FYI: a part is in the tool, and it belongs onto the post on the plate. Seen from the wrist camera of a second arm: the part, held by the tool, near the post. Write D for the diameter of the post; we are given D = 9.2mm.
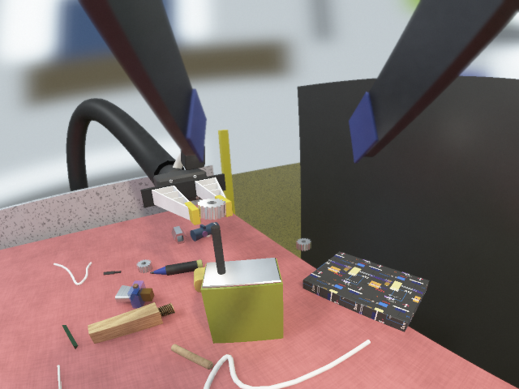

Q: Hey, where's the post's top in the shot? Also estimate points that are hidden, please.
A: (215, 226)
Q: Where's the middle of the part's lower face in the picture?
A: (212, 214)
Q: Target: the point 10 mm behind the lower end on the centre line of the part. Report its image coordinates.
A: (211, 205)
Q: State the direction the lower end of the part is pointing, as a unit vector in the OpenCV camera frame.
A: [-0.02, 0.95, 0.30]
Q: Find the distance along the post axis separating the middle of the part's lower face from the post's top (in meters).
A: 0.0114
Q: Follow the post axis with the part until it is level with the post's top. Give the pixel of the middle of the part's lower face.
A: (213, 225)
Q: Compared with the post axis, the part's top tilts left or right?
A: Right
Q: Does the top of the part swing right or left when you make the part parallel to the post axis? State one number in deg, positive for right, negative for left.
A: -4
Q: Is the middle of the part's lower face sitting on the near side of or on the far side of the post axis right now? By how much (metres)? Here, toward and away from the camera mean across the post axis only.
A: Can't tell exactly from this view: probably between 0.0020 m to the near side and 0.0090 m to the far side. A closer look or another angle would help.
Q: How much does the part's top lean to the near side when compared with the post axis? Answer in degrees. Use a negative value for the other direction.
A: 1
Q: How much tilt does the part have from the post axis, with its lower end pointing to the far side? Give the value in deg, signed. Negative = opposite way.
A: 1
